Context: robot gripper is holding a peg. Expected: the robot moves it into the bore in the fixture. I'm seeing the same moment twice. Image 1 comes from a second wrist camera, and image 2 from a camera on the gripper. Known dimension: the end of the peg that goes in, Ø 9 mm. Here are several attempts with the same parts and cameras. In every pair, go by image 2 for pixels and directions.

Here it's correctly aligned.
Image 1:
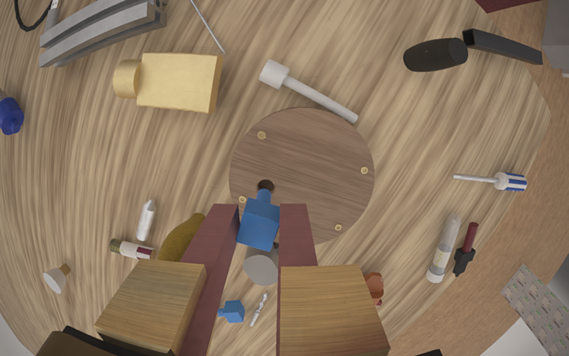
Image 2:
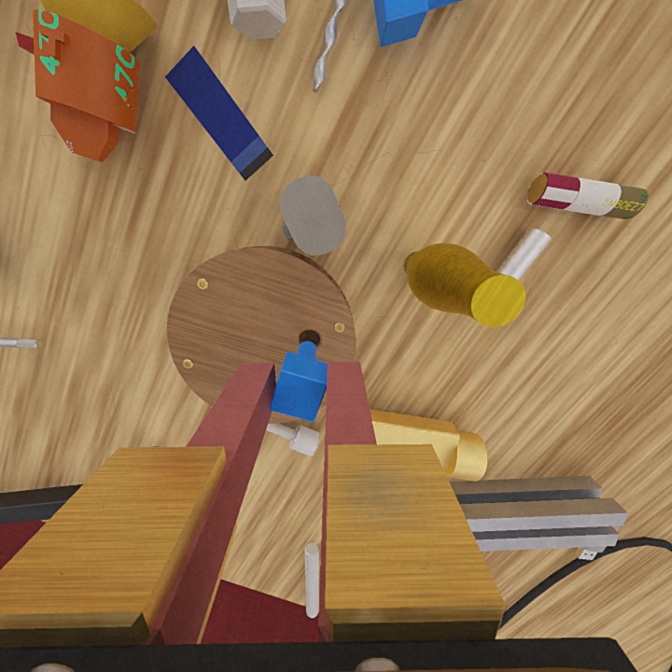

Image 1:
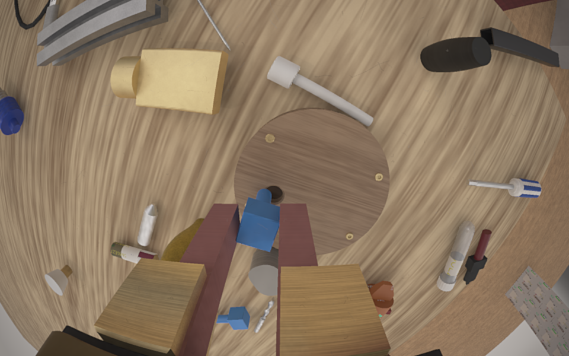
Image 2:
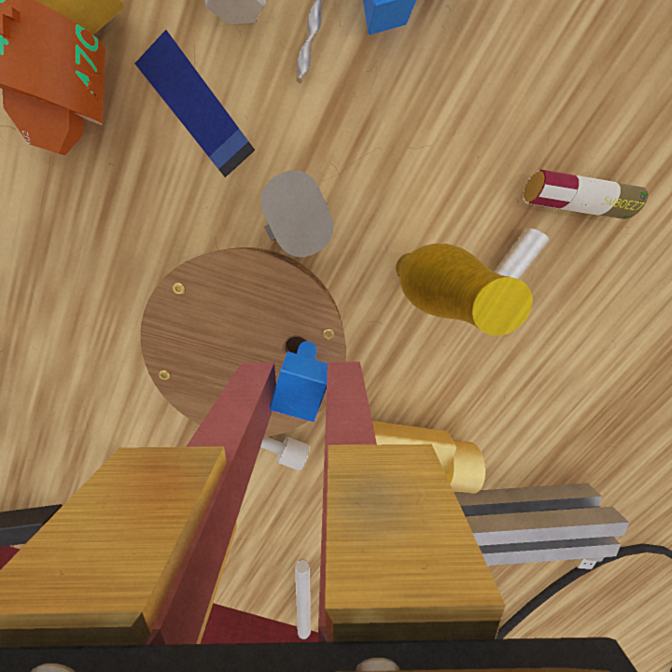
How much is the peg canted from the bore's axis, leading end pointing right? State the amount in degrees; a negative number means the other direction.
1
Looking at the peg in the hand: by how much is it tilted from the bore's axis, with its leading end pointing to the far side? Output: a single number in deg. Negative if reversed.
-1
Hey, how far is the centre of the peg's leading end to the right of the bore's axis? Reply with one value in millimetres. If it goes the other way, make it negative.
6
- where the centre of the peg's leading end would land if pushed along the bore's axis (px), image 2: [307, 348]

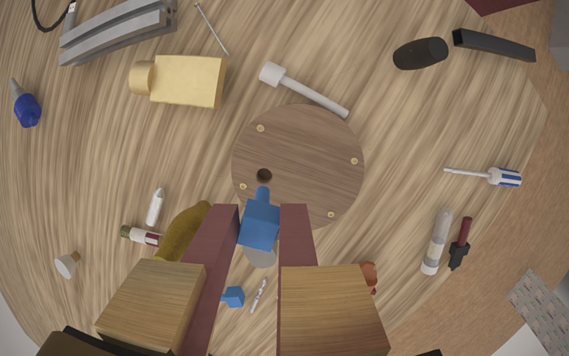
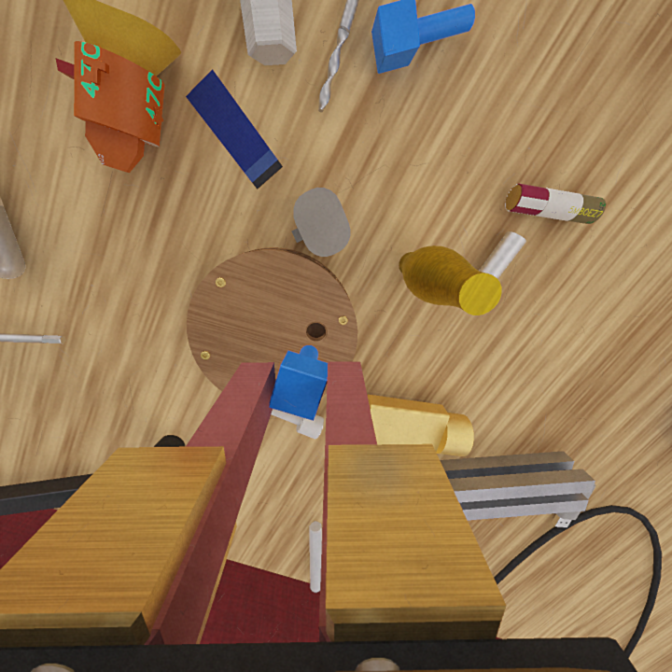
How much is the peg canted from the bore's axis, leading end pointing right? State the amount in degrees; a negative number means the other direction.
4
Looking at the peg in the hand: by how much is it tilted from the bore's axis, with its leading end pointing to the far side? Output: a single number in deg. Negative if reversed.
5
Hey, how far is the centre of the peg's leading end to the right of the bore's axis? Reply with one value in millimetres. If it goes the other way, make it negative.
-3
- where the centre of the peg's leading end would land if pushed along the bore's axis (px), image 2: [310, 332]

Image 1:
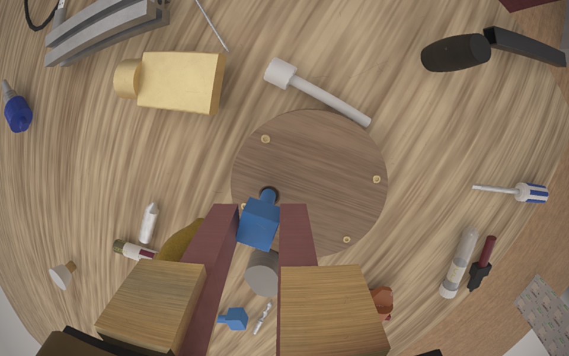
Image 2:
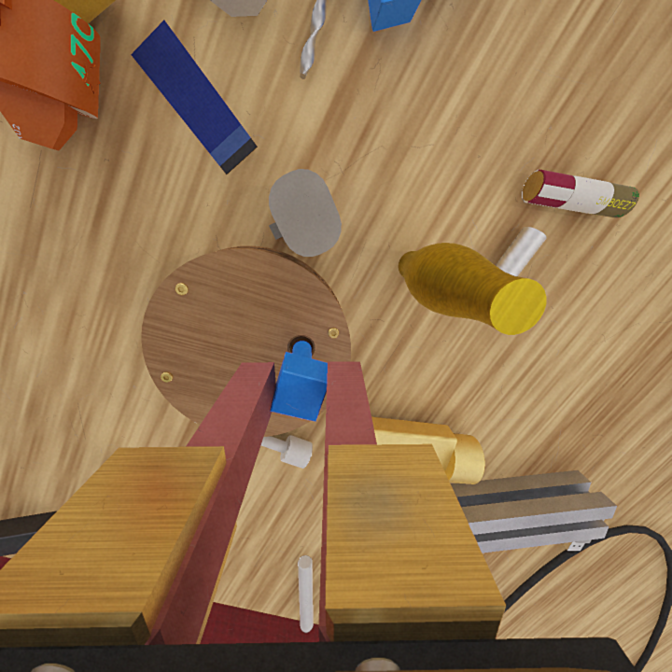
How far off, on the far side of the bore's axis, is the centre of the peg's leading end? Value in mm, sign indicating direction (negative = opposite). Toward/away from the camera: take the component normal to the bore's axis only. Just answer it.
0
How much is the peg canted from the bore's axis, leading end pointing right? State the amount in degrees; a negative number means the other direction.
0
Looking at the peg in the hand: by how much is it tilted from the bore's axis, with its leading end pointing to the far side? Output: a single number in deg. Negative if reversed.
0
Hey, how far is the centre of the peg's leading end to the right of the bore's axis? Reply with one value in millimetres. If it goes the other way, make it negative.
0
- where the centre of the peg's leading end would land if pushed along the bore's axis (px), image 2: [302, 348]

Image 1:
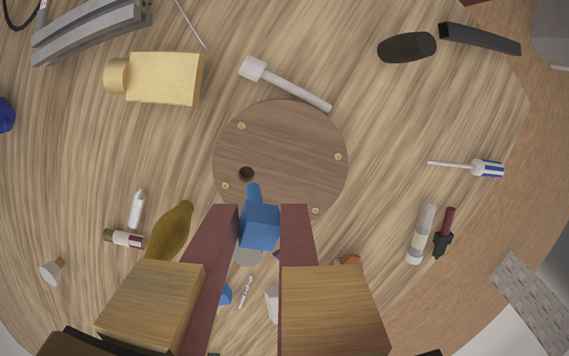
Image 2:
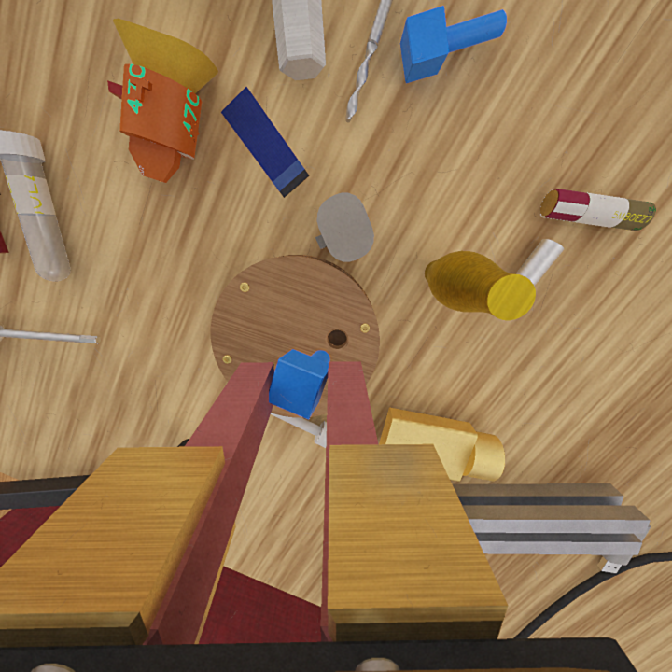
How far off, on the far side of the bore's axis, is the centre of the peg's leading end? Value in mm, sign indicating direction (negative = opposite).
2
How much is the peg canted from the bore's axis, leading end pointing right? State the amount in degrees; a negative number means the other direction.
9
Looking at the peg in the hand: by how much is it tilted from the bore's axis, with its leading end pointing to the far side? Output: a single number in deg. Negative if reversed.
6
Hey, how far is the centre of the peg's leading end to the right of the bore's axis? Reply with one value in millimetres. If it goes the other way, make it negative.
-6
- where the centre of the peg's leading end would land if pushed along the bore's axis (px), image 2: [325, 341]
